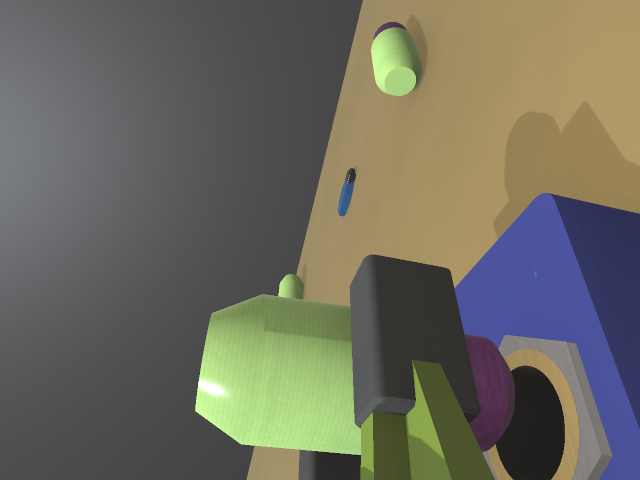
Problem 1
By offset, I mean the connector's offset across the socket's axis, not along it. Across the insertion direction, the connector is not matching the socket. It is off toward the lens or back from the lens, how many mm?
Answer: Back from the lens, 2 mm.
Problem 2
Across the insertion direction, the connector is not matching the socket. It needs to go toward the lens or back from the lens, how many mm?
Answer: Toward the lens, 2 mm.
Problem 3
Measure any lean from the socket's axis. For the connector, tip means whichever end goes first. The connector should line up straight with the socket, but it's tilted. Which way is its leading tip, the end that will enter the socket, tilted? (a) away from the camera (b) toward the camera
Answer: b
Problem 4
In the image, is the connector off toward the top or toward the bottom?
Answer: Top
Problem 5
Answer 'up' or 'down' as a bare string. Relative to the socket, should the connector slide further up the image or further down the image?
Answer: down
